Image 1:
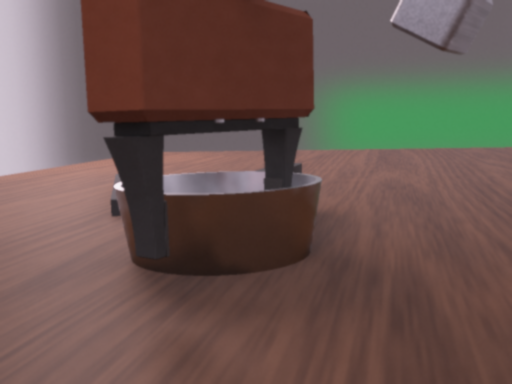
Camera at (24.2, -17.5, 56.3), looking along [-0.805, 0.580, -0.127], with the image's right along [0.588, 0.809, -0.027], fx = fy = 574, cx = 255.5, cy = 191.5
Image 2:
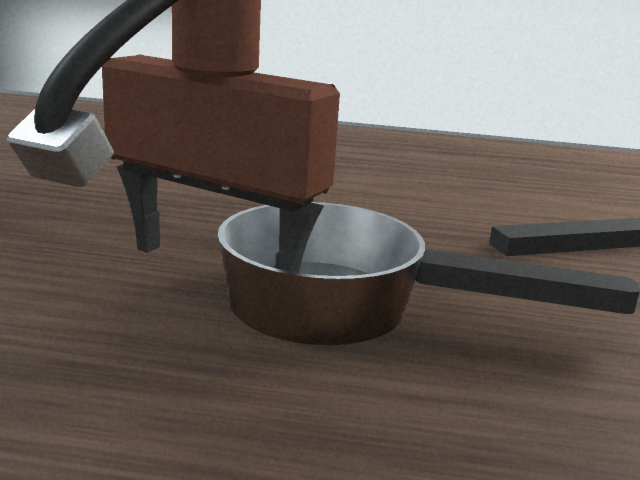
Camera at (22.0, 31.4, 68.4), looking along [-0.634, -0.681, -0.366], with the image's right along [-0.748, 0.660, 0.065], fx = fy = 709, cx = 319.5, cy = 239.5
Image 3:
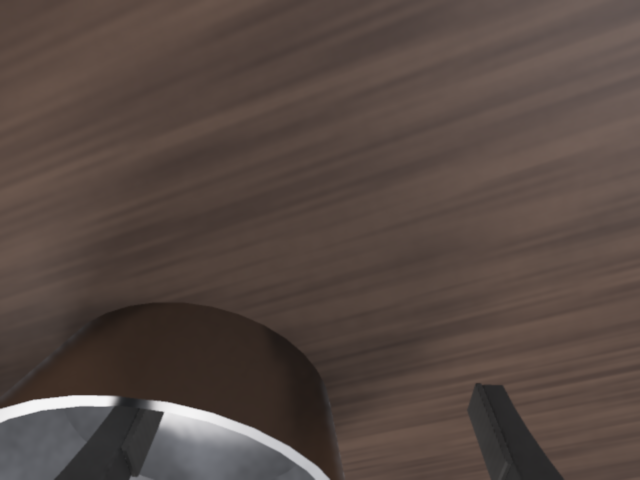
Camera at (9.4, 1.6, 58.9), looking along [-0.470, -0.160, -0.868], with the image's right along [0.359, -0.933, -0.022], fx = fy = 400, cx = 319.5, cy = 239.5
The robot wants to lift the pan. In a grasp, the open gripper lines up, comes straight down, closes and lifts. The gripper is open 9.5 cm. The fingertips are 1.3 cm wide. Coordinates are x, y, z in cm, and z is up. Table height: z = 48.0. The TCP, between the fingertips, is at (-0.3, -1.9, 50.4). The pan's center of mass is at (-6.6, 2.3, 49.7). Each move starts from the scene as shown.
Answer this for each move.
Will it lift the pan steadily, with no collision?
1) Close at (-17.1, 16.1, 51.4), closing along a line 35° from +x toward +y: No
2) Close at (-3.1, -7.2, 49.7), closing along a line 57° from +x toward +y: No
